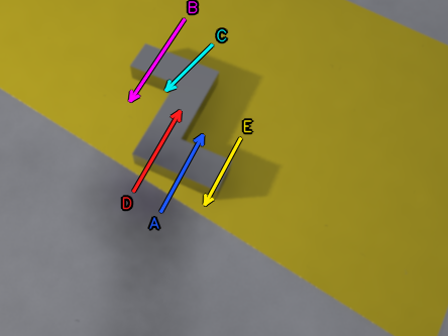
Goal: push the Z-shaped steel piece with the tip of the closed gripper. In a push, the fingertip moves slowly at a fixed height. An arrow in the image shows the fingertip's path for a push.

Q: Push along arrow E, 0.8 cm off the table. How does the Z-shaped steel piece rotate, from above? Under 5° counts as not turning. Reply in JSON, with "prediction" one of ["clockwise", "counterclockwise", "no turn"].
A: {"prediction": "clockwise"}
